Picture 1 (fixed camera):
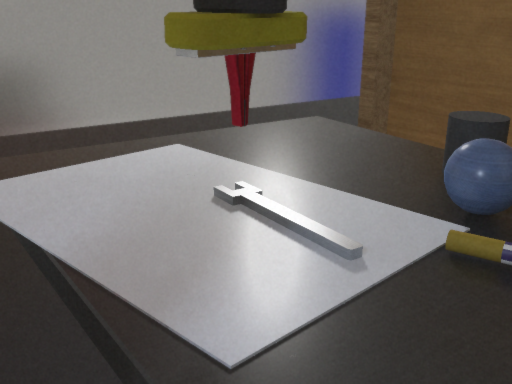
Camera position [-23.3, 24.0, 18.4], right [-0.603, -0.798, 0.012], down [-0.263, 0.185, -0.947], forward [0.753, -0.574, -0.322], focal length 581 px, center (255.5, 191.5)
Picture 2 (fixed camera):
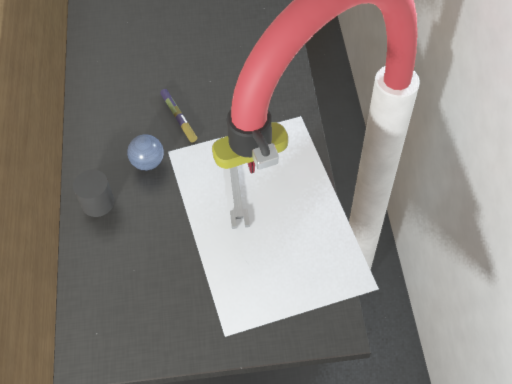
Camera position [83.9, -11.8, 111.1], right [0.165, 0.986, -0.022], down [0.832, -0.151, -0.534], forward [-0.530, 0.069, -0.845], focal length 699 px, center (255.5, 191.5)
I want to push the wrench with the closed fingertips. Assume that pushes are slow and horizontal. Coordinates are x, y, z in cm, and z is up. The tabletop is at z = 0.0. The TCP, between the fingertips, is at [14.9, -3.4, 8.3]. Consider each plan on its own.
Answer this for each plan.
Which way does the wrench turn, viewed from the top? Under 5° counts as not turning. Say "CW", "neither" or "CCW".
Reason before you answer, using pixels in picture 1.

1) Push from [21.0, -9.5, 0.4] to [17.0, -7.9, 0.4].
Center of mass: [277, 213]
Path: [253, 184] to [264, 198]
The line of the push goes through the center of mass.
That leaves almost no lever to turn it.
Answer: neither

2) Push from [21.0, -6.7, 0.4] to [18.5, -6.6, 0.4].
Center of mass: [277, 213]
Path: [230, 189] to [244, 196]
The line of the push goes through the center of mass.
That leaves almost no lever to turn it.
Answer: neither

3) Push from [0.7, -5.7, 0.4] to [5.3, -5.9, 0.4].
Center of mass: [277, 213]
Path: [383, 266] to [339, 244]
The line of the push goes through the center of mass.
That leaves almost no lever to turn it.
Answer: neither

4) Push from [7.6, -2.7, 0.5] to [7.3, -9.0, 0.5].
Center of mass: [277, 213]
Path: [287, 243] to [348, 227]
Looking along the push, its line passes 5.8 cm right of the center of mass.
Pushing on the right turns it counterclockwise.
Answer: CCW

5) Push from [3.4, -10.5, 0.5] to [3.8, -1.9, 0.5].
Center of mass: [277, 213]
Path: [397, 238] to [313, 264]
Looking along the push, its line passes 9.6 cm left of the center of mass.
Pushing on the left turns it clockwise.
Answer: CW

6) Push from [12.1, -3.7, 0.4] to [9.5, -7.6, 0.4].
Center of mass: [277, 213]
Path: [262, 224] to [317, 223]
Looking along the push, its line passes 2.4 cm right of the center of mass.
Pushing on the right turns it counterclockwise.
Answer: CCW

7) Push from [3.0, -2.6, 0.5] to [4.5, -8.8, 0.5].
Center of mass: [277, 213]
Path: [329, 265] to [372, 238]
Looking along the push, its line passes 9.0 cm right of the center of mass.
Pushing on the right turns it counterclockwise.
Answer: CCW

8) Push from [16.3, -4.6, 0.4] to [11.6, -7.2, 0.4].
Center of mass: [277, 213]
Path: [241, 207] to [297, 217]
The line of the push goes through the center of mass.
That leaves almost no lever to turn it.
Answer: neither
